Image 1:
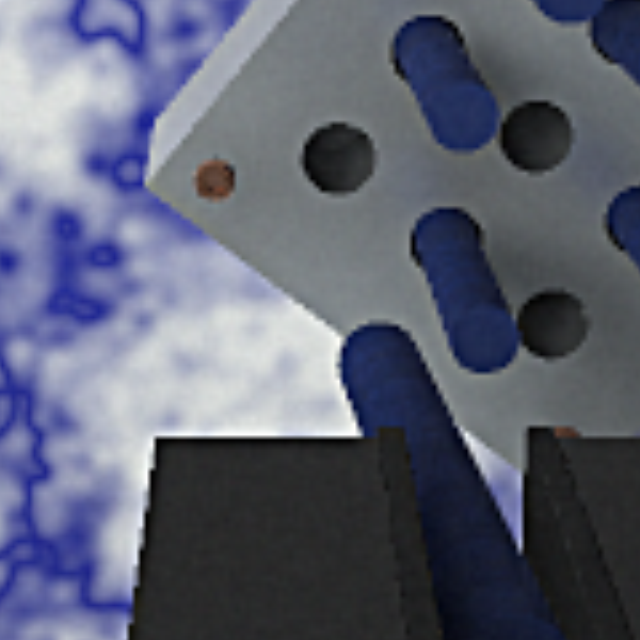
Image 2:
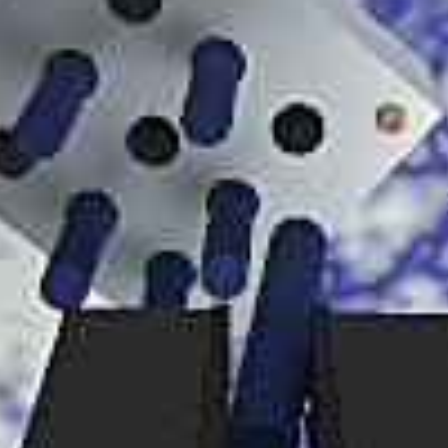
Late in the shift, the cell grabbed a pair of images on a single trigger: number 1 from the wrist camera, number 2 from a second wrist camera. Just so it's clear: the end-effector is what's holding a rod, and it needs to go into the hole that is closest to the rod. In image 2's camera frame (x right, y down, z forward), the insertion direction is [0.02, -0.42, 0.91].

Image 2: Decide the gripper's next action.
Swing the rod's tail end 4° to the right, pivoting on its tip. Move the rod 2 mm away from the viewer. Then slide it straight in.
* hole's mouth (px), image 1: (339, 159)
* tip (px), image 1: (378, 362)
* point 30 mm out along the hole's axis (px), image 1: (360, 250)
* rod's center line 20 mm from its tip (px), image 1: (424, 467)
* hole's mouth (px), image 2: (298, 129)
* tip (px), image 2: (298, 242)
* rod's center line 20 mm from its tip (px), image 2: (284, 321)
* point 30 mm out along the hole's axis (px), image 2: (297, 200)
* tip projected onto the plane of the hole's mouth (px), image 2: (299, 114)
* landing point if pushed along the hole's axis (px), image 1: (337, 179)

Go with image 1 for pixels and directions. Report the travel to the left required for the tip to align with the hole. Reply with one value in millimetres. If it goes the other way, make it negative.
-1

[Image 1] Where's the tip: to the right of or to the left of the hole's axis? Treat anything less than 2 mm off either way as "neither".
neither
